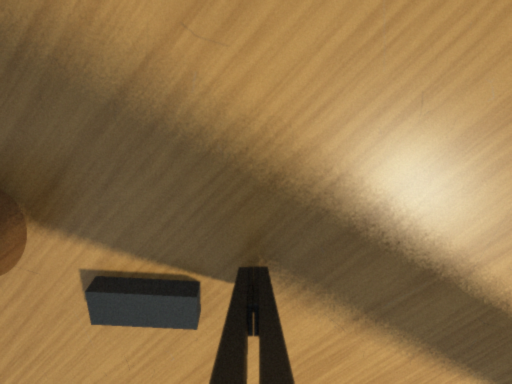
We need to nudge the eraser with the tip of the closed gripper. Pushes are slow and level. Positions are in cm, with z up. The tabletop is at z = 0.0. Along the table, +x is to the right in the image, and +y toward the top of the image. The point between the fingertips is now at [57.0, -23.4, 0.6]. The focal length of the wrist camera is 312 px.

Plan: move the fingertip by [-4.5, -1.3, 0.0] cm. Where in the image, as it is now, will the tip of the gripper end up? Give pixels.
[161, 301]

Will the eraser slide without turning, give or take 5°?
Yes

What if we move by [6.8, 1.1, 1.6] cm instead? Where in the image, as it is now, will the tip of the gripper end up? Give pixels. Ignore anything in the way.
[417, 283]

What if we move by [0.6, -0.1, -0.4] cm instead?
[264, 277]
